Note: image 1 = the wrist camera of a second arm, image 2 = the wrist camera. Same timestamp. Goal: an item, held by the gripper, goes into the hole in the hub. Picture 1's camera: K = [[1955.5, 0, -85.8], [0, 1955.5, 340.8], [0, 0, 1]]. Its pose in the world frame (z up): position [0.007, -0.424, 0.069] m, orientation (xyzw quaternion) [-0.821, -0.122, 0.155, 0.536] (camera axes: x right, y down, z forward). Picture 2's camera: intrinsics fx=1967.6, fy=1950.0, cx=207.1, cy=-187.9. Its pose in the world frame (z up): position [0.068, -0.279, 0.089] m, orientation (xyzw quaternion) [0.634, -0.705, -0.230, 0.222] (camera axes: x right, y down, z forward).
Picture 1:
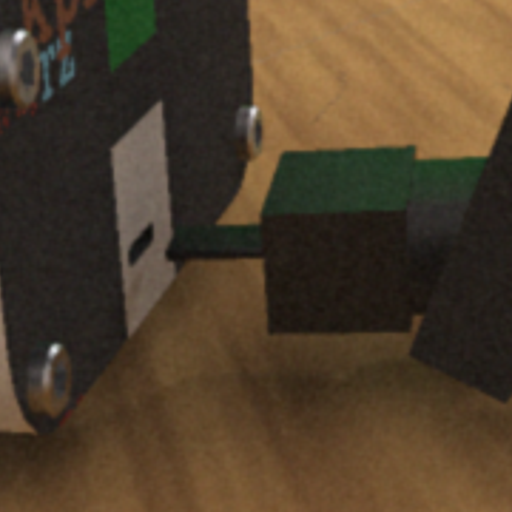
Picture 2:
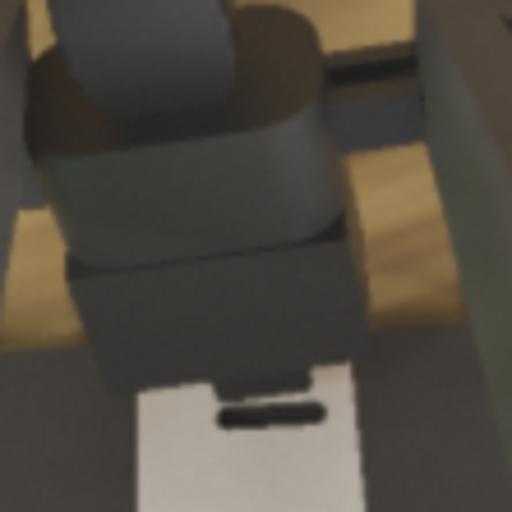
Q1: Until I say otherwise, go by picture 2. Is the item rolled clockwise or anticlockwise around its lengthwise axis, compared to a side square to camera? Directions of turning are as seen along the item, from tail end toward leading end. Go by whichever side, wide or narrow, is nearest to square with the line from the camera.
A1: clockwise
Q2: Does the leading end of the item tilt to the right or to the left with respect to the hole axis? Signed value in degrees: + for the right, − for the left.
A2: 7
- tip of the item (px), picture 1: [171, 243]
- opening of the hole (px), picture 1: [141, 244]
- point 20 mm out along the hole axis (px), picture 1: [378, 250]
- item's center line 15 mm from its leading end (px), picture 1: [352, 237]
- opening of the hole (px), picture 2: [271, 415]
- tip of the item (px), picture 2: [264, 391]
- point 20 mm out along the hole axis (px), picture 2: [253, 209]
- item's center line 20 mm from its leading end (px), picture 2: [203, 188]
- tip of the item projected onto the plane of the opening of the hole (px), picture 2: [266, 416]
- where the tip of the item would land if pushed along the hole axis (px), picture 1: [142, 243]
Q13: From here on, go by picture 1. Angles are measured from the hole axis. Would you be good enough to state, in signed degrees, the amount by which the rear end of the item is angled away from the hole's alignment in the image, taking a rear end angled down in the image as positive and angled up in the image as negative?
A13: -3°
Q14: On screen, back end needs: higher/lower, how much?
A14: Lower, 3°
